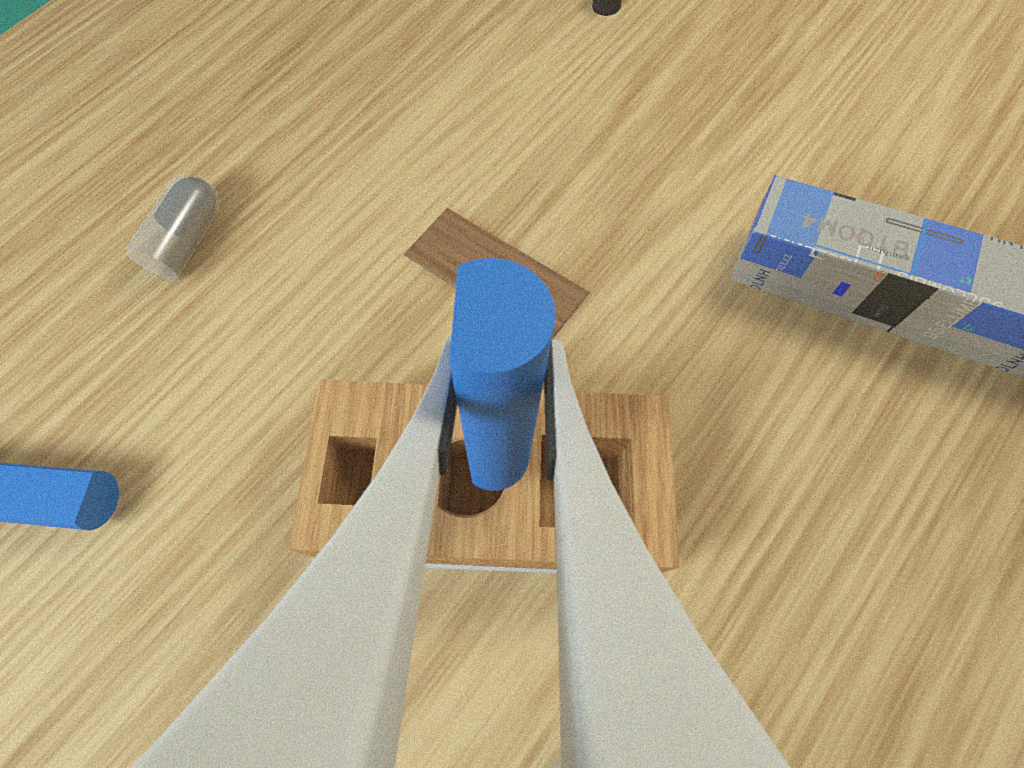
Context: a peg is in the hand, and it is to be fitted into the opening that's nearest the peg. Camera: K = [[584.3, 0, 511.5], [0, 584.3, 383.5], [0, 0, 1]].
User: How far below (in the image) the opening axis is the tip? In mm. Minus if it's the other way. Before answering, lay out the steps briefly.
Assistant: Tip at [494, 456], opening at [467, 475]
Gap along the axis ≈ 7.5 mm
Pushed straight in, it lands at [494, 461]
Its miss has a component of 14.5 px up in the image
Scale that way ≈ 2.74 px/mm
Offset = 14.5 / 2.74 = 5.3 mm
Answer: -5.3
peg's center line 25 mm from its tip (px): [493, 434]
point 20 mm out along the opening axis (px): [464, 461]
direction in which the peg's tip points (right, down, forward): [-0.02, 0.38, 0.93]
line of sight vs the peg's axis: 15°
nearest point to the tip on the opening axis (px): [466, 470]
